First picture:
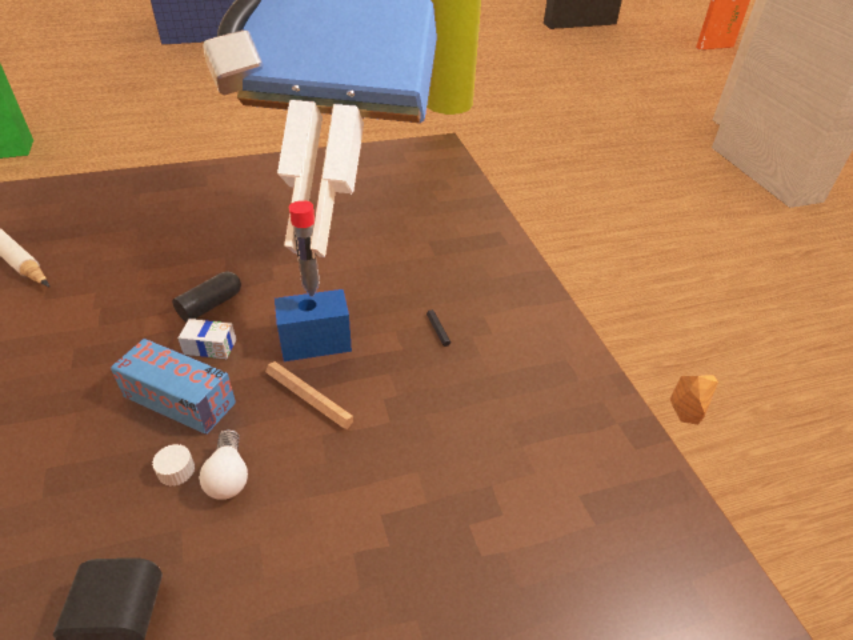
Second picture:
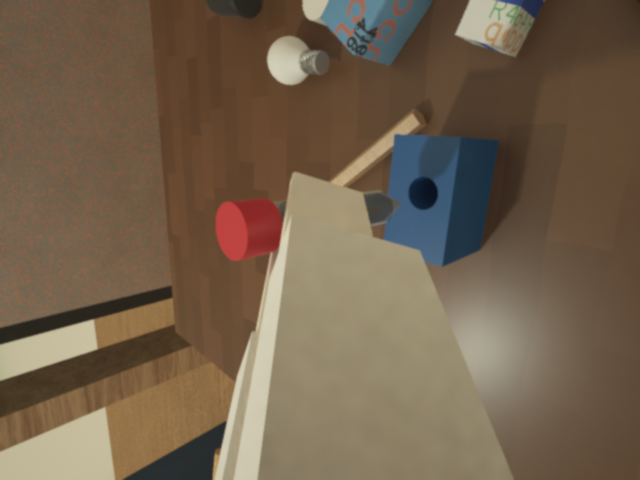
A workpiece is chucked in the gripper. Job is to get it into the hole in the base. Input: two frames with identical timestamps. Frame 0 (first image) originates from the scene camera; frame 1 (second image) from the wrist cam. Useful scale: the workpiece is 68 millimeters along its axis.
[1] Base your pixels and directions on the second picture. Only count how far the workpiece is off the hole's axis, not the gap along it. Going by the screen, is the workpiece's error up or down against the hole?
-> The error is down on the screen.
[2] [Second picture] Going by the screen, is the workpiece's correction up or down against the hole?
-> The correction is up on the screen.
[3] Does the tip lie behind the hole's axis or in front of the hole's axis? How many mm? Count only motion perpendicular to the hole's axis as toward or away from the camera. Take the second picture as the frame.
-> behind, 4.8 mm
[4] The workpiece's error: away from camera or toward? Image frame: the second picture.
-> Away from the camera.
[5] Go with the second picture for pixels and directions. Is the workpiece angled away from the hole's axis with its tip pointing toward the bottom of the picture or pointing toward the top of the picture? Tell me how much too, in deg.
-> 0 deg
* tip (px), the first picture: (312, 295)
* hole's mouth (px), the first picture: (307, 305)
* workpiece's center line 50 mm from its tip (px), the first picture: (304, 232)
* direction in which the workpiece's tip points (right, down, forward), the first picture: [-0.03, 0.73, 0.68]
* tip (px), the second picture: (396, 204)
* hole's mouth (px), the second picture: (422, 193)
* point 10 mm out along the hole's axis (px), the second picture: (408, 195)
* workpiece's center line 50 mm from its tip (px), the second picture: (289, 221)
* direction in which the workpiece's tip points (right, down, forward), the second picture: [0.70, -0.15, 0.70]
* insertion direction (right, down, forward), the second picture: [0.70, -0.14, 0.70]
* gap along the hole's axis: 10.8 mm
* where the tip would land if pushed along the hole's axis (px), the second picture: (412, 201)
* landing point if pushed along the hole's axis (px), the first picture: (313, 308)
